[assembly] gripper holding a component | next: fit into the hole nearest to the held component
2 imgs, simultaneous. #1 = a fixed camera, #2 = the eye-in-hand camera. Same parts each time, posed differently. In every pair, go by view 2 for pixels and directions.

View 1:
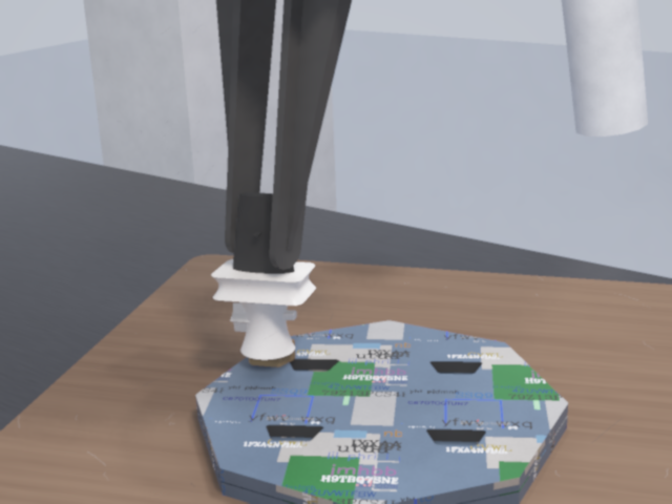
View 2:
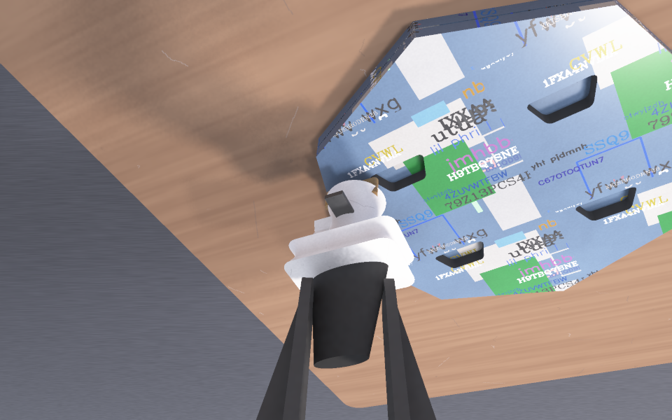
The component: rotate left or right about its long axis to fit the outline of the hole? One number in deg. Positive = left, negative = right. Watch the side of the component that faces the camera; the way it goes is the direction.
9.1

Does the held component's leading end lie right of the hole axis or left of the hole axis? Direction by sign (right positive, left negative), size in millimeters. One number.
-17.3

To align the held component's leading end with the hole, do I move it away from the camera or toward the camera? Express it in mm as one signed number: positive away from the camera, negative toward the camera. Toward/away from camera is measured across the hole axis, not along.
-8.3

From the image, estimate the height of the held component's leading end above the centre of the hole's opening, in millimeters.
0.5 mm

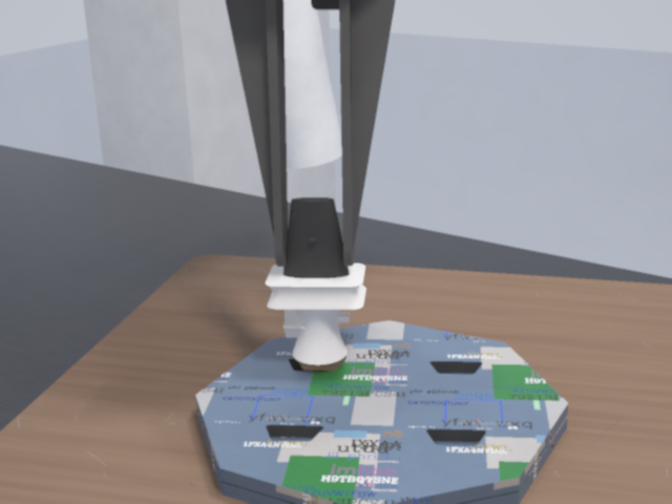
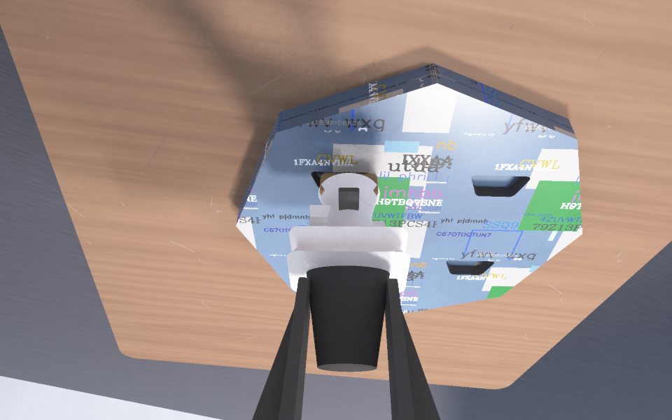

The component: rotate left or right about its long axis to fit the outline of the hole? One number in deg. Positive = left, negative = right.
-1.1

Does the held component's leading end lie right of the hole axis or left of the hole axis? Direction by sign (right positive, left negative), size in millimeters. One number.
3.4

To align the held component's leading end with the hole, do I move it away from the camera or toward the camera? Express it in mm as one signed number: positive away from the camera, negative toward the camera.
0.1

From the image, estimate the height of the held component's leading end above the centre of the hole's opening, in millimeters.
0.2 mm
